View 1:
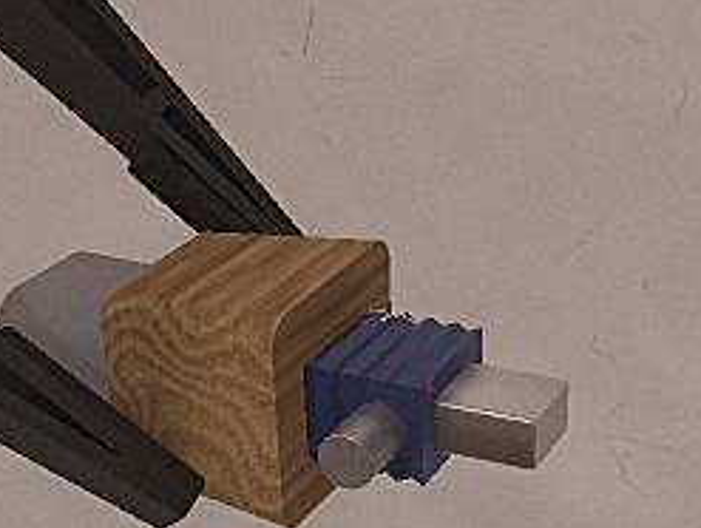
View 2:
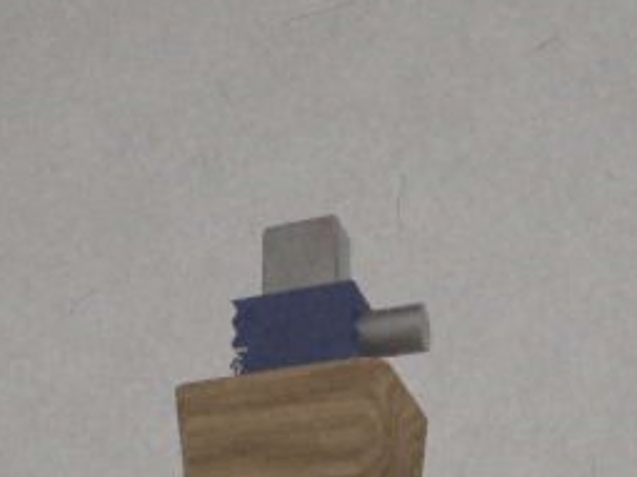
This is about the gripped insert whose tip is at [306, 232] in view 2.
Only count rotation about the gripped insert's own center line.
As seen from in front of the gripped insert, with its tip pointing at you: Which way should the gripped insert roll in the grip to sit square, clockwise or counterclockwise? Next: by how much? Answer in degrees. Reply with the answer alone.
counterclockwise, 20°
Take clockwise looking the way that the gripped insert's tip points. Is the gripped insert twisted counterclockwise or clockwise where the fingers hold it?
counterclockwise
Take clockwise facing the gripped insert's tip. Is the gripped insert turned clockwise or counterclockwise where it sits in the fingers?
clockwise
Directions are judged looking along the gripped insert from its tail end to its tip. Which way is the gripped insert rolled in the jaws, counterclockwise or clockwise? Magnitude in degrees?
counterclockwise, 20°
